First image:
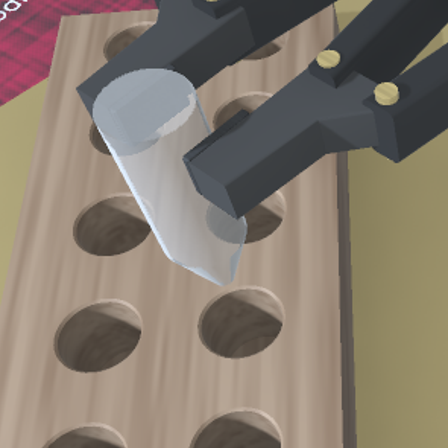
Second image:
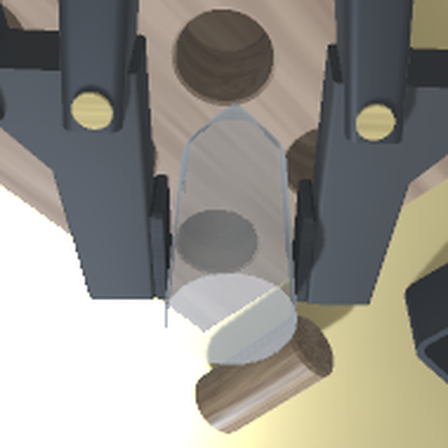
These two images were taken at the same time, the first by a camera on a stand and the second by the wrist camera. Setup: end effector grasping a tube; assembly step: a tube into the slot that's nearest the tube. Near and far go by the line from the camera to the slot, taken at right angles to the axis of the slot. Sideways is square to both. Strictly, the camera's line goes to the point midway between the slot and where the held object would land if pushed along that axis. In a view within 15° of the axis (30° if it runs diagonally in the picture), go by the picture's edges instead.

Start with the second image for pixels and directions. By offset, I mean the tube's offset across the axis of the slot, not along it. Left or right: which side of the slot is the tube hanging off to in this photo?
right
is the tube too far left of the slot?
no
